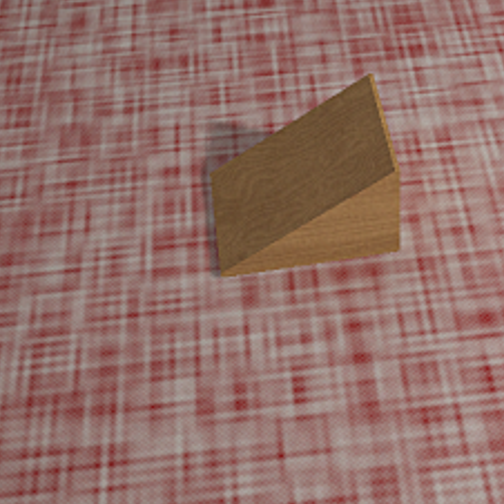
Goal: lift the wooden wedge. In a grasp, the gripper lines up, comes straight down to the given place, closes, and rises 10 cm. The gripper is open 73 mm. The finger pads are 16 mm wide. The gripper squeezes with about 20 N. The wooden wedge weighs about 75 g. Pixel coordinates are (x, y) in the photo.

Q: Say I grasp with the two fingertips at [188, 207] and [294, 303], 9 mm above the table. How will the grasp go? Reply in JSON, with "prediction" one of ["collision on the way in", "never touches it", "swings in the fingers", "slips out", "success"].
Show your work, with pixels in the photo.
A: Way in: clear.
The fingers overlap it by 7 mm from their tips.
They meet a corner or a slope.
That's too steep for friction to hold.
Answer: {"prediction": "slips out"}
